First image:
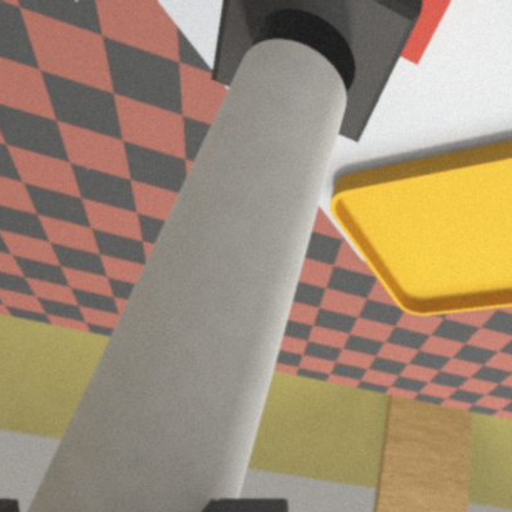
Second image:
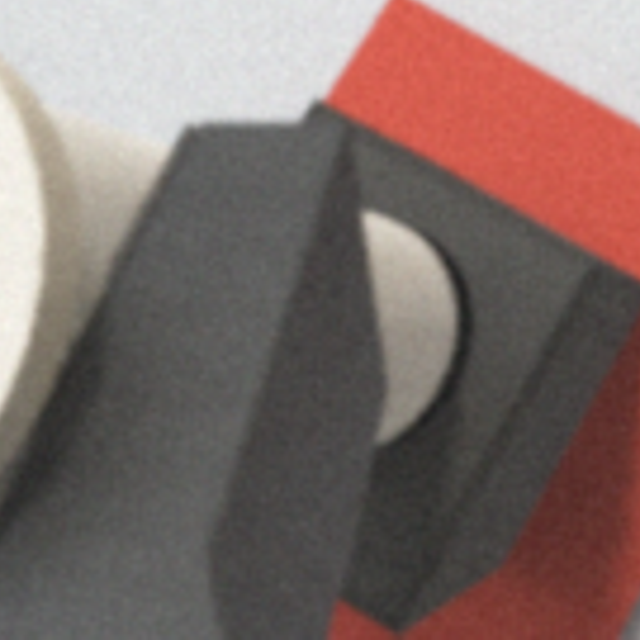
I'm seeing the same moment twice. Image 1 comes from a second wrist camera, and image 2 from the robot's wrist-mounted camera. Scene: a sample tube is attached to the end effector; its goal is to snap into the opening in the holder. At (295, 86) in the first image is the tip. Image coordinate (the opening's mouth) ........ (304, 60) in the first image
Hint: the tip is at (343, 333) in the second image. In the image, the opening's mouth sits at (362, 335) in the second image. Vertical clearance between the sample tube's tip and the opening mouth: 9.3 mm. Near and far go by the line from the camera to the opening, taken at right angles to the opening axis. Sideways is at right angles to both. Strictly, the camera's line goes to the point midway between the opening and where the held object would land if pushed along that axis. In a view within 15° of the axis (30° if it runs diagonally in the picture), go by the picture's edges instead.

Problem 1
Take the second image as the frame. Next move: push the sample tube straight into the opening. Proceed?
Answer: Yes. It's lined up and straight, so push it straight in.
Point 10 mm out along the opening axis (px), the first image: (294, 88)
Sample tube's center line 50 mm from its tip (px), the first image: (224, 278)
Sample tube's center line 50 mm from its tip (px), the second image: (202, 325)
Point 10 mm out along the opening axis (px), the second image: (341, 334)
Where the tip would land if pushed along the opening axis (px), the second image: (362, 334)
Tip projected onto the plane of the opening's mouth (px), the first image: (304, 60)
